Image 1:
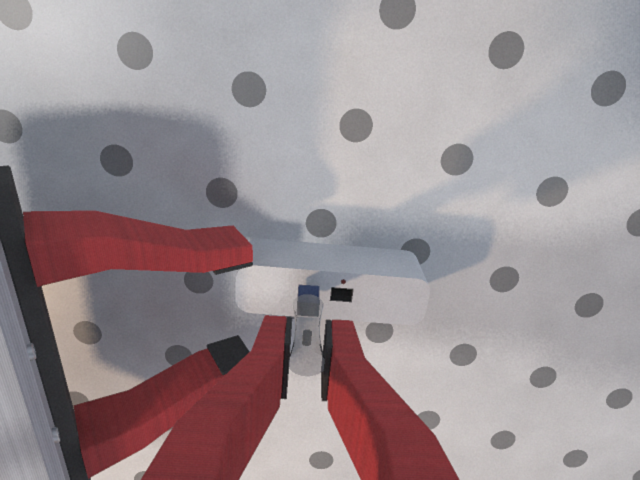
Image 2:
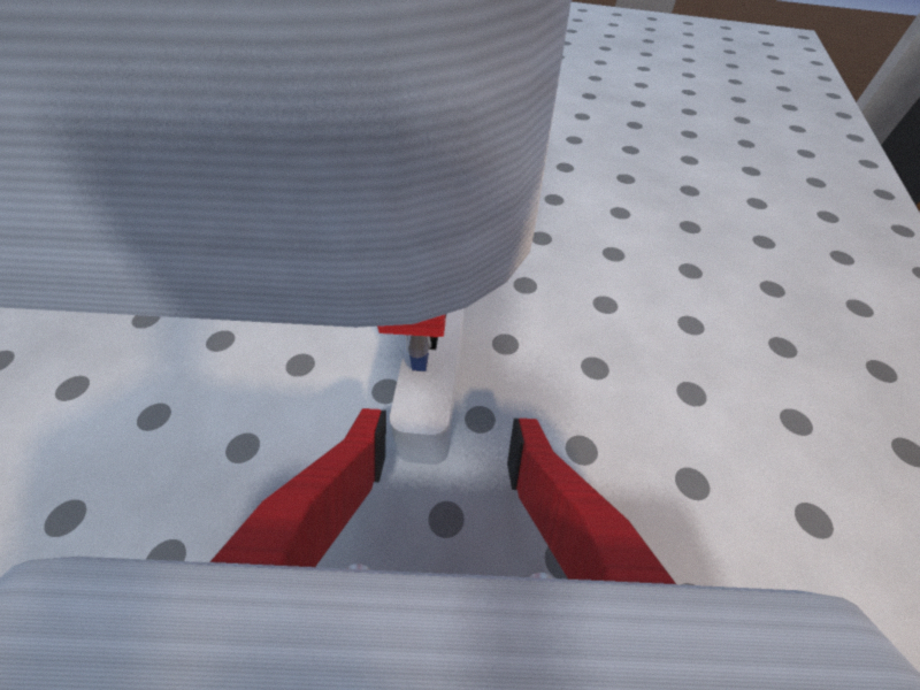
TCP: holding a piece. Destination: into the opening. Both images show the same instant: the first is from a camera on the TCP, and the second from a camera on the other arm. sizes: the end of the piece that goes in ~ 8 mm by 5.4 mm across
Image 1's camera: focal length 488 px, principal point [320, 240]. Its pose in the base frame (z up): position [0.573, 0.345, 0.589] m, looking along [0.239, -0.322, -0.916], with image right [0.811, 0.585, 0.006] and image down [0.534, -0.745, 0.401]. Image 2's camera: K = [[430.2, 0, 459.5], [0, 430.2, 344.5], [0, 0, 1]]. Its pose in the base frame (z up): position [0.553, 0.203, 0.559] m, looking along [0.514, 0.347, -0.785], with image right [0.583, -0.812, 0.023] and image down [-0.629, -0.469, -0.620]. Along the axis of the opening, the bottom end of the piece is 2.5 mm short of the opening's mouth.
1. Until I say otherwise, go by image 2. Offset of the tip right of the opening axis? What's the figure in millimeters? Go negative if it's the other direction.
-4.3
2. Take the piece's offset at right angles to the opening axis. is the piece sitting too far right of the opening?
no
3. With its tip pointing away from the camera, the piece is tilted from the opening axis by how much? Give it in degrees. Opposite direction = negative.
0
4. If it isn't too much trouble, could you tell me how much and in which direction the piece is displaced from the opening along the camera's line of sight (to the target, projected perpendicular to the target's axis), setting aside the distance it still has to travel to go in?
12.4 mm toward the camera
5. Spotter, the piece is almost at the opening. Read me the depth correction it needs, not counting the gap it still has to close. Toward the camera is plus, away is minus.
-12.4 mm
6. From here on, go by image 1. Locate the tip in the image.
[308, 291]
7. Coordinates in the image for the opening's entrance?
[341, 294]
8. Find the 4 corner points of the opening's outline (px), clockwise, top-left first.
[331, 287], [353, 289], [351, 301], [330, 300]
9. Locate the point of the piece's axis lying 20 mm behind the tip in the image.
[307, 318]
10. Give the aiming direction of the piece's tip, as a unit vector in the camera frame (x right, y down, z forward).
[-0.01, -0.38, 0.93]
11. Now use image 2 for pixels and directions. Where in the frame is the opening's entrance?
[430, 341]
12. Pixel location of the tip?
[420, 363]
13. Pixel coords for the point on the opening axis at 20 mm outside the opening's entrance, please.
[428, 307]
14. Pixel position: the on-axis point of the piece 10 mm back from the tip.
[418, 346]
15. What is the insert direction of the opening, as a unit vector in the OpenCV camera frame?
[-0.02, 0.62, 0.78]
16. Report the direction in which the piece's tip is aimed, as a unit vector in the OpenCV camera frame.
[0.00, 0.62, 0.78]
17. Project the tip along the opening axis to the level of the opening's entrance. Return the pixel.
[420, 366]
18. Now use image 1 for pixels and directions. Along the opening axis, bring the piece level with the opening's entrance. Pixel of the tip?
[308, 287]
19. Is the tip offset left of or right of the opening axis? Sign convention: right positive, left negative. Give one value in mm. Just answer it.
-12.7
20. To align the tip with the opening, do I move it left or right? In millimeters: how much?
Right, 12.7 mm
